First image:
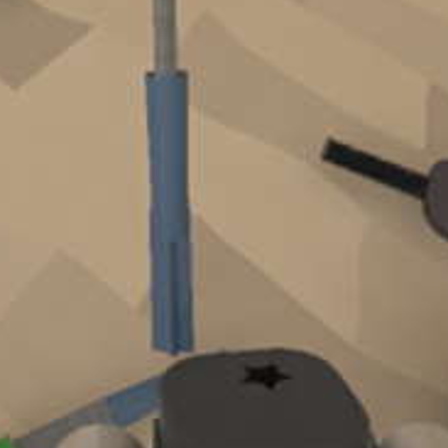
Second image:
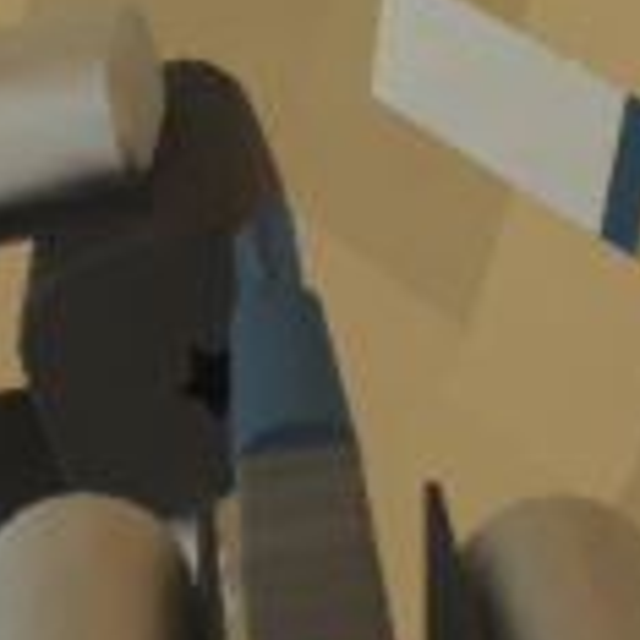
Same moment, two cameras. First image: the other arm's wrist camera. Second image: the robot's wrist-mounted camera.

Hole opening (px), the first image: (264, 375)
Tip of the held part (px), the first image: (173, 348)
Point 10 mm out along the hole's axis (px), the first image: (261, 280)
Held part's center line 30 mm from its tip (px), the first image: (167, 86)
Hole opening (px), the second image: (216, 379)
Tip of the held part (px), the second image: (266, 230)
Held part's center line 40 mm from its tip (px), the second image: (309, 556)
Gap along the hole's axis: 0.2 mm
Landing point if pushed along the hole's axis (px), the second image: (266, 229)
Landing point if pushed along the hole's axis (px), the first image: (173, 349)
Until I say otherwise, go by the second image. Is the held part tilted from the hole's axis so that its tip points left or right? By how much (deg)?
0 degrees
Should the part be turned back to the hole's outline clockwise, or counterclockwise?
counterclockwise
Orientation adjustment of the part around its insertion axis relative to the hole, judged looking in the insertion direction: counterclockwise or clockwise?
counterclockwise
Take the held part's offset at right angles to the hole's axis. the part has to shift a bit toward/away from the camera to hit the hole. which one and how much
away, 10.8 mm
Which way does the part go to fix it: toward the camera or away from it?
Away from the camera, 10.8 mm.
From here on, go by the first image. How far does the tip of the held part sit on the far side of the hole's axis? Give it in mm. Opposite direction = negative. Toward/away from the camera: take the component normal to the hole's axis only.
+5.9
